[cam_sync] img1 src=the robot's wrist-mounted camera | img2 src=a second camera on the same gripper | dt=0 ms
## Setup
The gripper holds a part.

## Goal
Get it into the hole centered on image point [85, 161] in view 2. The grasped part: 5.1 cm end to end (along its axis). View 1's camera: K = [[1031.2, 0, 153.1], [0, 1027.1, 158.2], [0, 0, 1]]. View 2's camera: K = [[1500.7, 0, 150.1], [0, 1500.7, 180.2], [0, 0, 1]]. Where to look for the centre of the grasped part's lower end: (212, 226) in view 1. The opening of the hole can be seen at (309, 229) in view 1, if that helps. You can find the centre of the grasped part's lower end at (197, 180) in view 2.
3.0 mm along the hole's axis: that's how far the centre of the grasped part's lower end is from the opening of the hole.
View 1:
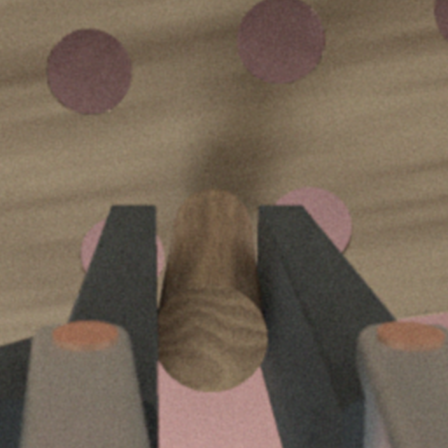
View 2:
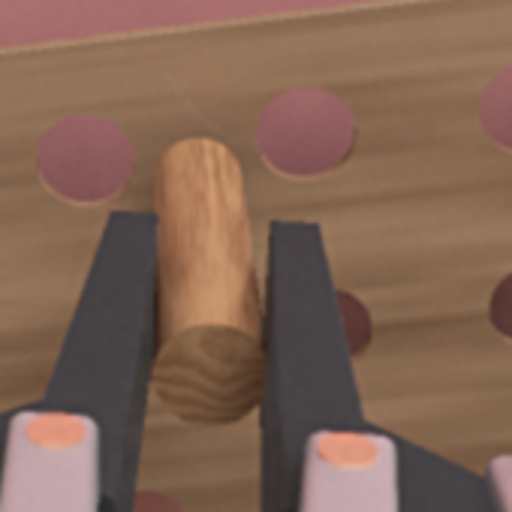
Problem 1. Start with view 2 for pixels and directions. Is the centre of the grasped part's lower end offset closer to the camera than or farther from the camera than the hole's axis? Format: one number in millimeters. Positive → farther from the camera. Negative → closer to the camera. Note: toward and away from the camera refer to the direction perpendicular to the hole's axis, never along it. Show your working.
View 2: tip at (197, 180), hole at (85, 161)
View 1: tip at (212, 226), hole at (309, 229)
Let g be the gap along the axis, d the offset away from view 2's camera, and s the offset to the right in view 2
s ≈ 14.8 mm
In view 2 it looks 0.8 mm out along the axis: 0.37 g + 0.92 d - 0.09 s = 0.8
In view 1 it looks -5.4 mm out along the axis: 0.24 g - 0.91 d - 0.34 s = -5.4
Solving: g = 2.9 mm, d = 1.2 mm
So: 1.2
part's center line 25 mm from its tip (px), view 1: (211, 270)
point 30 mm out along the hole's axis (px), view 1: (330, 283)
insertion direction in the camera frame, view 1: [0.06, -0.16, 0.99]
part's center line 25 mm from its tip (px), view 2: (203, 262)
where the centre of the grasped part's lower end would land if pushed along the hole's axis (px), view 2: (196, 171)
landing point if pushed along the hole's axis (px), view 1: (212, 222)
